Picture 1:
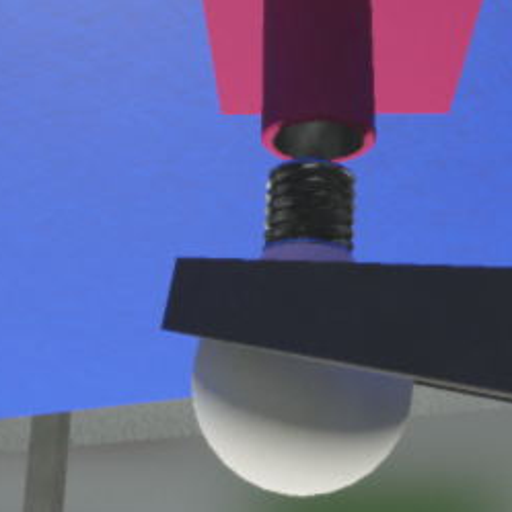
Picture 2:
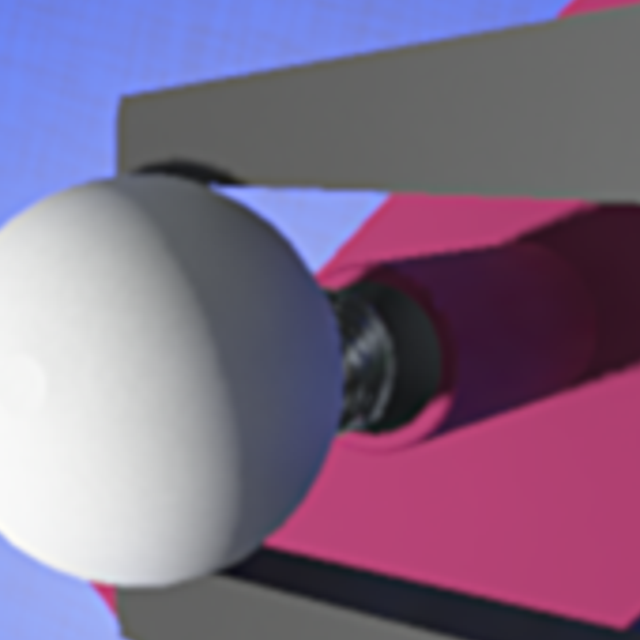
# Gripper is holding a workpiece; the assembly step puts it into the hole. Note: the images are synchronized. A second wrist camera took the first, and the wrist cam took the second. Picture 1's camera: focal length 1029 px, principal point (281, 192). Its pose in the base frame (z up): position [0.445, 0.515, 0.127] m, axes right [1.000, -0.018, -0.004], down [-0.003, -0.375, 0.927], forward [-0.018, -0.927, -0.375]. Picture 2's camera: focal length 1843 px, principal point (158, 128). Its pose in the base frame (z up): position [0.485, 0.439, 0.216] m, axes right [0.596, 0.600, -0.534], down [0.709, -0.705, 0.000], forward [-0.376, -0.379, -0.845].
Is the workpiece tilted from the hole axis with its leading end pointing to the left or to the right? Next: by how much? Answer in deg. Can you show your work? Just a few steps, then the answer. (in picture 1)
Leading end at (311, 176)
30 mm back along its center line: (302, 366)
If it were straight, that would be at (313, 369)
The difference has a component of 10.5 px to the left
At about 7.04 px/mm, that's 10.5 / 7.04 = 1.5 mm
Its tail end leans asin(1.5 / 30) = 3° that way, so its leading end points to the right
Answer: right, 3 deg

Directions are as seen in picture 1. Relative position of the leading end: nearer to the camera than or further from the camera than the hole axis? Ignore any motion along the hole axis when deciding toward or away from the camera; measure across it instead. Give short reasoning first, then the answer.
Picture 1: leading end at (311, 176), hole at (318, 142)
Picture 2: leading end at (329, 362), hole at (369, 358)
Let g be the gap along the axis, d the offset away from picture 1's camera, and s the offset to the right in picture 1
s ≈ -1.1 mm
In picture 1 it looks 5.2 mm out along the axis: 0.91 g + 0.42 d = 5.2
In picture 2 it looks 3.6 mm out along the axis: 0.45 g + 0.78 d - 0.44 s = 3.6
Solving: g = 5.3 mm, d = 1.0 mm
Answer: further

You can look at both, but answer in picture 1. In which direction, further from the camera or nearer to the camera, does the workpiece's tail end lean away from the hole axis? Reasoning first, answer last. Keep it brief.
Leading end at (311, 176)
30 mm back along its center line: (302, 366)
If it were straight, that would be at (313, 369)
The difference has a component of 2.4 px nearer to the camera
At about 1.52 px/mm, that's 2.4 / 1.52 = 1.6 mm
Its tail end leans asin(1.6 / 30) = 3° that way, so its leading end points further from the camera
Answer: nearer

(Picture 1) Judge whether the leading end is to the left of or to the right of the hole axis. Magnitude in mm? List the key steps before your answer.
Leading end at (311, 176), hole at (318, 142)
Gap along the axis ≈ 5.3 mm
Pushed straight in, it lands at (311, 145)
Its miss has a component of 7.1 px to the left
Scale that way ≈ 6.45 px/mm
Offset = 7.1 / 6.45 = 1.1 mm
Answer: left, 1.1 mm
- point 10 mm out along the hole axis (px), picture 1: (319, 202)
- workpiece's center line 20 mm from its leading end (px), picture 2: (218, 370)
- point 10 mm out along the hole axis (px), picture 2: (319, 370)
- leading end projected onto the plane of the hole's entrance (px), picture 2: (355, 356)

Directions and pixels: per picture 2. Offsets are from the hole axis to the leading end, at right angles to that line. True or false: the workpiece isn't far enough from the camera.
False

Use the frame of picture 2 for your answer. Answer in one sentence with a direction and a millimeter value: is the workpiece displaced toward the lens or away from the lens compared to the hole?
It is displaced 1.3 mm away from the lens.
